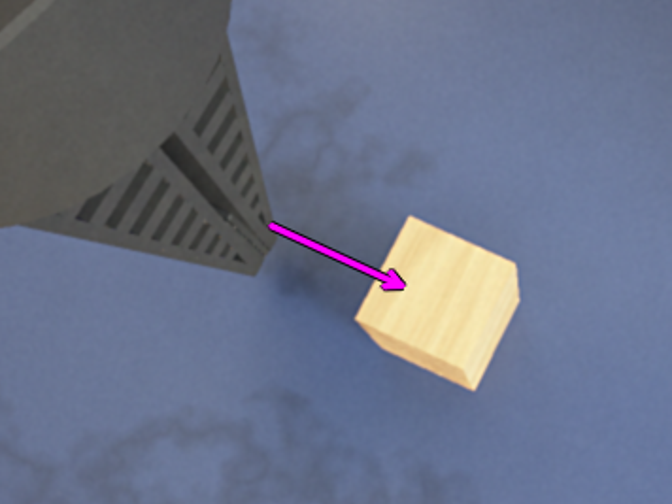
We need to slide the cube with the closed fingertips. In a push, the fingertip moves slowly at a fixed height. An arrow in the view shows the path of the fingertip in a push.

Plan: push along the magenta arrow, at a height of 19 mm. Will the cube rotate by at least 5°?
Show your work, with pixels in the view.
The push goes from (271, 226) to (401, 285).
In the view, it goes mostly right.
The center of mass is at (443, 309). Projected to the push's height, it's at (441, 303).
The push's line passes through the center of mass.
Pushing right, through the center of mass, slides it with almost no turn.
Answer: No.
